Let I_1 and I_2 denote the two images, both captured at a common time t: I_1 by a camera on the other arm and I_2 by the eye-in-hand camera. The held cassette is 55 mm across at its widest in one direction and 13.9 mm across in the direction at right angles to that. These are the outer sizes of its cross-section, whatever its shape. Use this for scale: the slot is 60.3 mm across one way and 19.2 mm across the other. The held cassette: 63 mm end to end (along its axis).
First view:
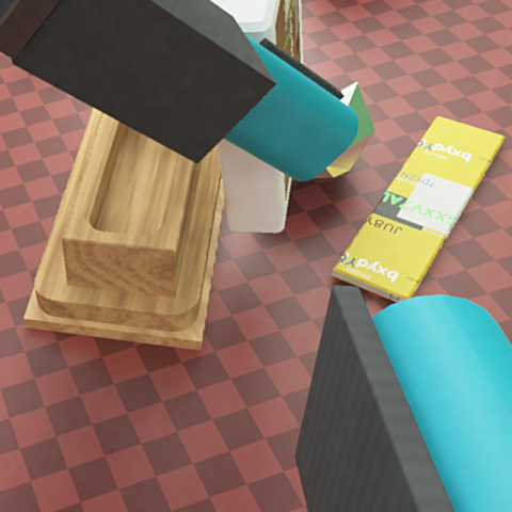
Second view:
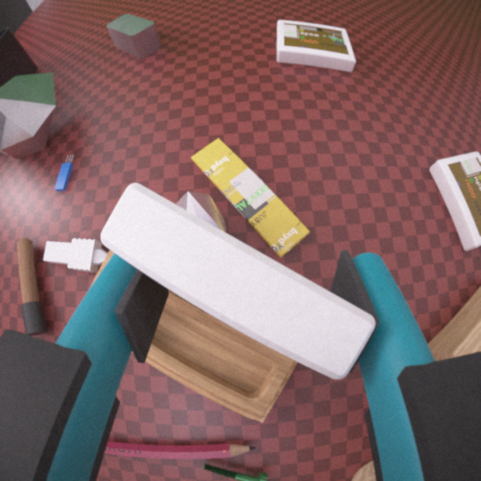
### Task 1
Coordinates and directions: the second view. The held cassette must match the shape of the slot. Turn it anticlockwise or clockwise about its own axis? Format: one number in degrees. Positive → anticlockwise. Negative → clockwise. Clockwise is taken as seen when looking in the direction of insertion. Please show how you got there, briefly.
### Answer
Across its leading end, its midline runs from (188, 244) to (298, 307)
Matched to the slot, that would run from (186, 246) to (299, 304)
So it's rolled about 3° clockwise
=> +3
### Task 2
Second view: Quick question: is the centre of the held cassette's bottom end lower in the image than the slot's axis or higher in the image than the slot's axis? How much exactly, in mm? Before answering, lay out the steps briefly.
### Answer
Leading end at (242, 276), slot at (202, 350)
Gap along the axis ≈ 2.9 mm
Pushed straight in, it lands at (242, 277)
Its miss has a component of 74.5 px toward the top of the picture
Scale that way ≈ 2.42 px/mm
Offset = 74.5 / 2.42 = 30.8 mm
=> 30.8 mm higher
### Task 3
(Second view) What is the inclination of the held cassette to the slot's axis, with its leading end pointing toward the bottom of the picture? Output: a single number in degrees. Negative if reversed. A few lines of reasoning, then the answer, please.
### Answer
Leading end at (242, 276)
50 mm back along its center line: (237, 280)
If it were straight, that would be at (235, 246)
The difference has a component of 33.4 px toward the bottom of the picture
At about 4.48 px/mm, that's 33.4 / 4.48 = 7.5 mm
Its back end leans asin(7.5 / 50) = 9° that way, so its leading end points toward the top of the picture
=> -9
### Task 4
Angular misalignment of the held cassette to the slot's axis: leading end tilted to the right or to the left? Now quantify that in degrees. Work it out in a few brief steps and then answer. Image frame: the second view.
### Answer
Leading end at (242, 276)
50 mm back along its center line: (237, 280)
If it were straight, that would be at (235, 246)
The difference has a component of 1.5 px to the right
At about 4.55 px/mm, that's 1.5 / 4.55 = 0.3 mm
Its back end leans asin(0.3 / 50) = 0° that way
=> 0 degrees
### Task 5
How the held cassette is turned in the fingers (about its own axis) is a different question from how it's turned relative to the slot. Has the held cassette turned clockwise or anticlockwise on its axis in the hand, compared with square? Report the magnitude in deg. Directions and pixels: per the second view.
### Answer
27 degrees clockwise
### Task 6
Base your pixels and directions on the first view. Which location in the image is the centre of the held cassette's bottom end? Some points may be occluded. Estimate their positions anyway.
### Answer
(268, 159)
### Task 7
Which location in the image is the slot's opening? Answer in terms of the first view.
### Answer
(141, 155)
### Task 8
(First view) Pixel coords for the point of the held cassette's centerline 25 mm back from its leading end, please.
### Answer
(262, 86)
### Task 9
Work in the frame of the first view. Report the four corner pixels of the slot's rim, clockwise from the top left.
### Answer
(127, 90), (189, 94), (158, 234), (85, 226)
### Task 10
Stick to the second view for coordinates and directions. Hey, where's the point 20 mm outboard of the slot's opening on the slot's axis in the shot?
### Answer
(192, 358)
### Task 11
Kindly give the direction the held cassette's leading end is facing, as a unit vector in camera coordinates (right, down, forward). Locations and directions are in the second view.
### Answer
[0.03, 0.11, 0.99]
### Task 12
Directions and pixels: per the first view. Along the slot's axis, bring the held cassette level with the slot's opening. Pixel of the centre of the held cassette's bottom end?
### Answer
(267, 167)
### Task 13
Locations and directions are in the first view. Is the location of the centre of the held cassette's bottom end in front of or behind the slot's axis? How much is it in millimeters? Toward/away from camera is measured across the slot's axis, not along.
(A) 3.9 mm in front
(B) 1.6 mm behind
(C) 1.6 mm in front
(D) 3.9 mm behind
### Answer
A
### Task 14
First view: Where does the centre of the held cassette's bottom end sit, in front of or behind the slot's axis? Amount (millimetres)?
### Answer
3.9 mm in front
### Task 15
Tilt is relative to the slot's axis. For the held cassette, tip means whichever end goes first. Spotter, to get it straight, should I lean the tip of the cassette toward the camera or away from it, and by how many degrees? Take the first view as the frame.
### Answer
Toward the camera, 4°
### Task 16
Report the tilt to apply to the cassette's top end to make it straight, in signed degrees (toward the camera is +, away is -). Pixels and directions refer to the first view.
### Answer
-4°
